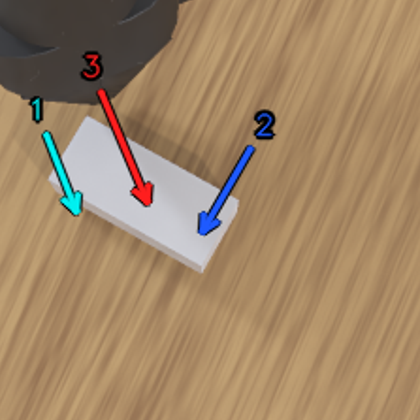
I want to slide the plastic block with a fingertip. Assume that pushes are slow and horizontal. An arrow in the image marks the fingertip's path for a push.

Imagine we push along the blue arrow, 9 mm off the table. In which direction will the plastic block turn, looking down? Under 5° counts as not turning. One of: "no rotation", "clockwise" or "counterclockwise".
clockwise
